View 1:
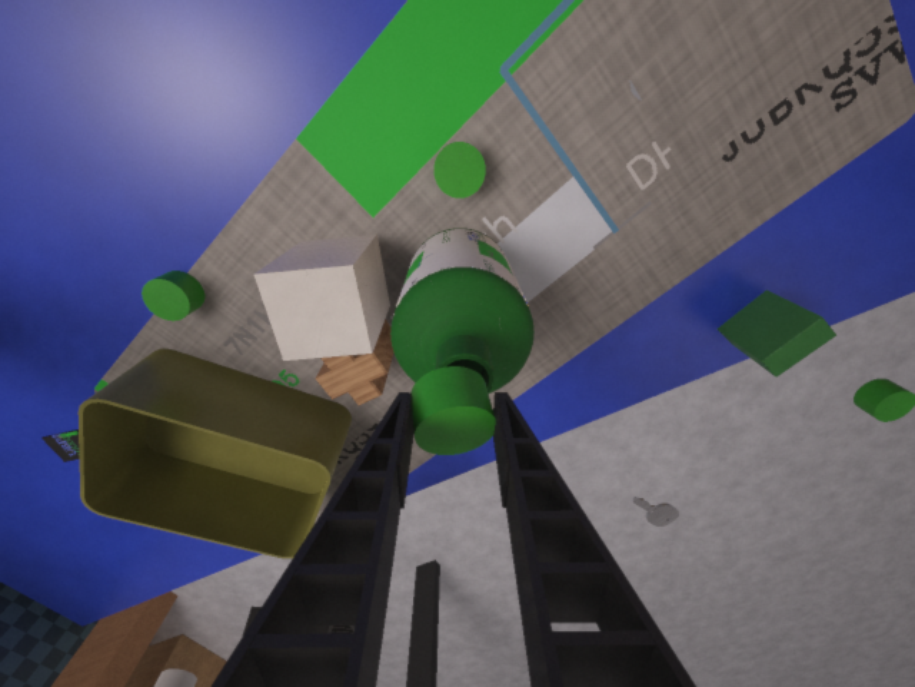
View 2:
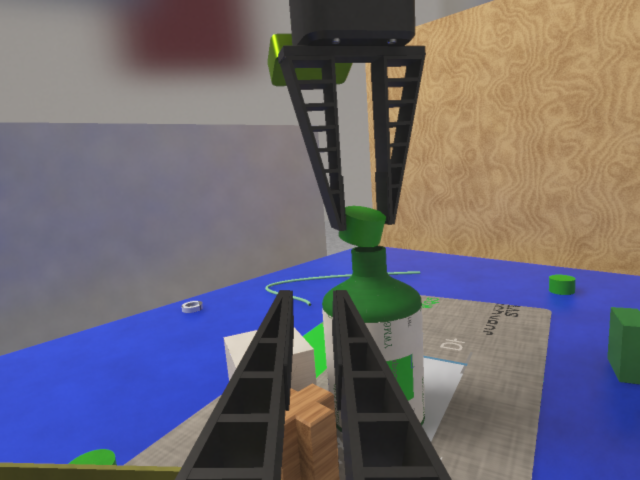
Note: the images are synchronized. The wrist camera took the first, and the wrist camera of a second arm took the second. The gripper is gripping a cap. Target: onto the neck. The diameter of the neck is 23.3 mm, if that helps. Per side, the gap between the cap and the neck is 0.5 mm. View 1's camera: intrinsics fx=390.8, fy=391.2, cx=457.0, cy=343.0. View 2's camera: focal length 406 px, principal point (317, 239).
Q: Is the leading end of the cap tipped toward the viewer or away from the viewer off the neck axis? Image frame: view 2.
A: Away
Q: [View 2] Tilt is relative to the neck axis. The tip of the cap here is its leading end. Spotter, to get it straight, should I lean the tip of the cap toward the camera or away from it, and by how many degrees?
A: Toward the camera, 11°
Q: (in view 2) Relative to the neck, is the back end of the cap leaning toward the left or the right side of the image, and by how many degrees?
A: Toward the right side, 14 degrees
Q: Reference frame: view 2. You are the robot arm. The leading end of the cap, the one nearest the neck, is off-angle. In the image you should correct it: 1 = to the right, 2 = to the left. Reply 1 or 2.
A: 1
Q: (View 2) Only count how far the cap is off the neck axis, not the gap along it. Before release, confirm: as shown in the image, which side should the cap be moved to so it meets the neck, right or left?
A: Right
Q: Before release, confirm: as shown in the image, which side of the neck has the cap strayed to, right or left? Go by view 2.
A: Left
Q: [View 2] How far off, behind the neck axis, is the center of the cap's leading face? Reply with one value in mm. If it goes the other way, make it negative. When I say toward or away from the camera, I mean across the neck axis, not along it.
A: -2.4
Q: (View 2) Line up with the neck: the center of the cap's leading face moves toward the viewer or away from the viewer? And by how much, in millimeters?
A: Away, 2.4 mm
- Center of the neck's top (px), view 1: (464, 380)
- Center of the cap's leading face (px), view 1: (448, 392)
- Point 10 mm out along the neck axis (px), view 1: (465, 395)
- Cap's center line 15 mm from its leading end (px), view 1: (454, 425)
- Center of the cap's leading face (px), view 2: (359, 238)
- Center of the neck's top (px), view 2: (368, 248)
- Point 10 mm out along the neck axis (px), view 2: (367, 233)
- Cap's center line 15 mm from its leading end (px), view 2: (363, 217)
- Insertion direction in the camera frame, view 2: [0.08, 0.98, 0.19]
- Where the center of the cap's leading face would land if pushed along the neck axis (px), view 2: (359, 249)
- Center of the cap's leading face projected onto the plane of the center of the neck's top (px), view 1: (448, 380)
